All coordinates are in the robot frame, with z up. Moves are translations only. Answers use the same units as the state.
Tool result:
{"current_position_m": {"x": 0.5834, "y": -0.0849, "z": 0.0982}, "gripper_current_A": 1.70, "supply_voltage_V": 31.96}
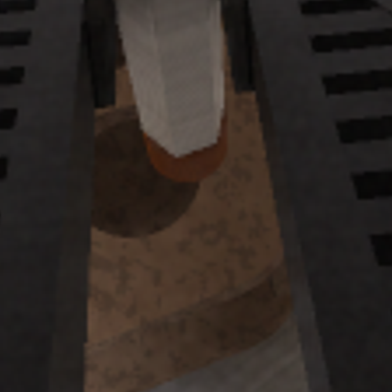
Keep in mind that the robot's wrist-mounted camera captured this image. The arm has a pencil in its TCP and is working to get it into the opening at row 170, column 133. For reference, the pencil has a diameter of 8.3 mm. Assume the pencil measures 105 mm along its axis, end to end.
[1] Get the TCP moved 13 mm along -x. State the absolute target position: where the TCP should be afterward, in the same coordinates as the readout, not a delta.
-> {"x": 0.5704, "y": -0.0849, "z": 0.0982}
